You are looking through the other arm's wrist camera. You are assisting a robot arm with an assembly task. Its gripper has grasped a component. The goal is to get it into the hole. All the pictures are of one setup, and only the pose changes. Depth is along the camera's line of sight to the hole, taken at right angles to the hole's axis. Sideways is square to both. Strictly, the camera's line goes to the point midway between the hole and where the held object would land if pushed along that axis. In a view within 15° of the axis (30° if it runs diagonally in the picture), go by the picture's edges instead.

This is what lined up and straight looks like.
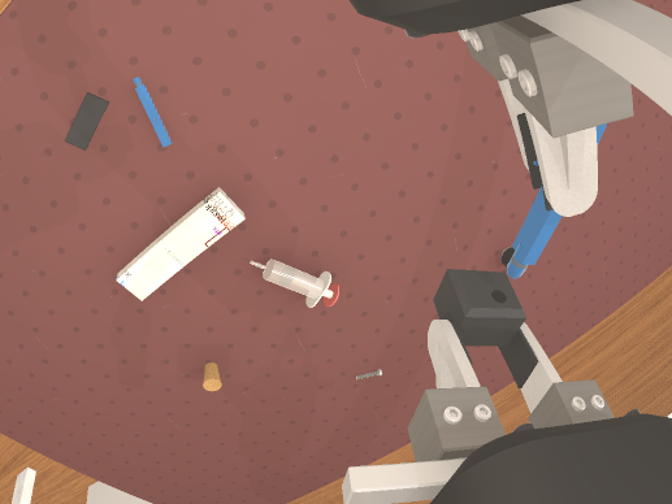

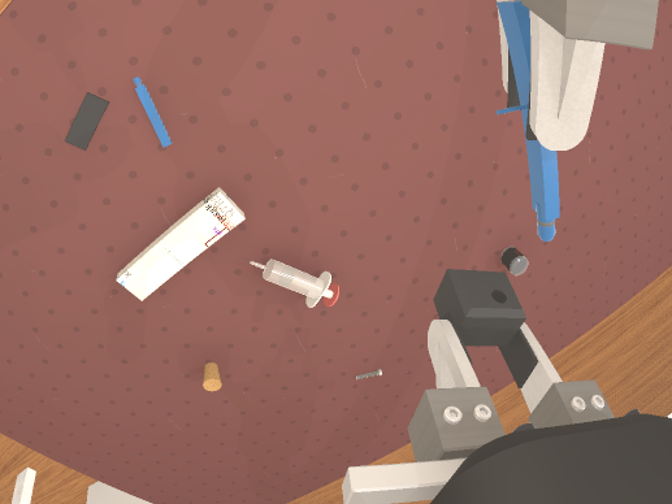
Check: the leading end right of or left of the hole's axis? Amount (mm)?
3.1 mm right
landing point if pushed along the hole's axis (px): (509, 300)

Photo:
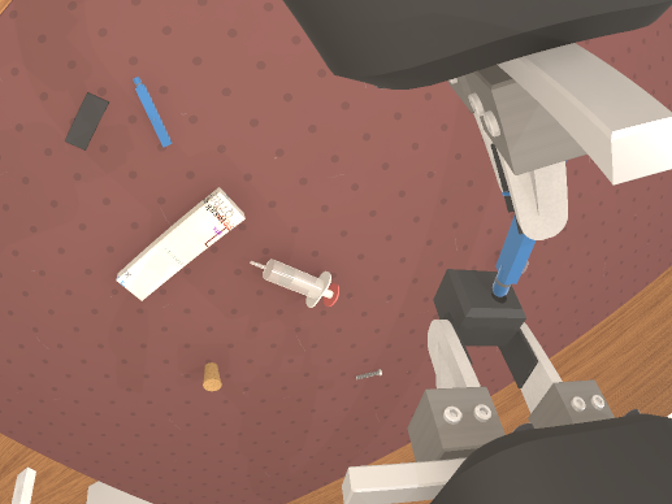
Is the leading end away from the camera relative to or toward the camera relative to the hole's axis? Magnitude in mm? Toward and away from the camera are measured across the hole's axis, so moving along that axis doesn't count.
0.9 mm away
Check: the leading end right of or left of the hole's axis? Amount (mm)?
0.8 mm left
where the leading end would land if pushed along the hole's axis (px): (497, 293)

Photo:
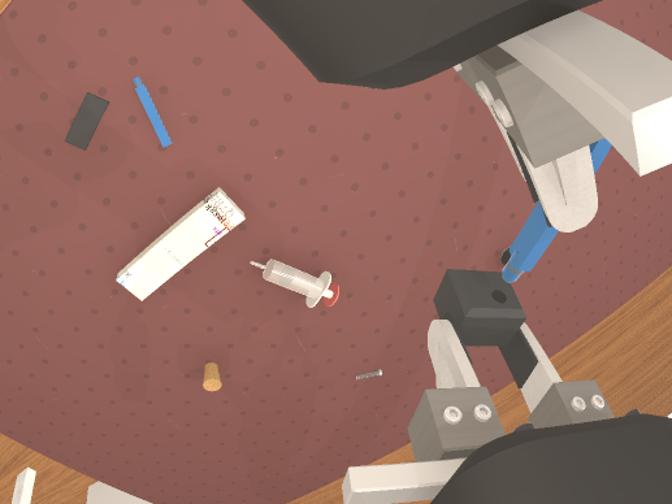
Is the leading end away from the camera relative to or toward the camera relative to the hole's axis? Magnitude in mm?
2.1 mm toward
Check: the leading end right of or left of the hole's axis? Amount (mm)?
0.6 mm left
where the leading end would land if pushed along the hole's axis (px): (495, 299)

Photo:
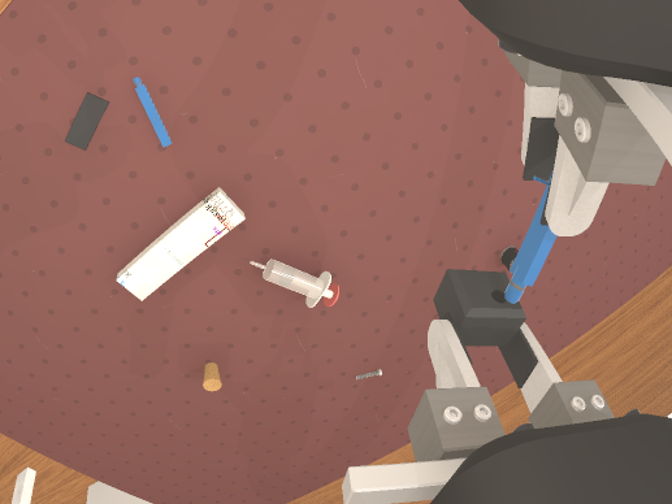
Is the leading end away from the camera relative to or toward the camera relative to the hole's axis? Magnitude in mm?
1.2 mm toward
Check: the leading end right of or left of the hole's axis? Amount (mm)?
3.2 mm right
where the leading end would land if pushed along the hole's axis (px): (506, 305)
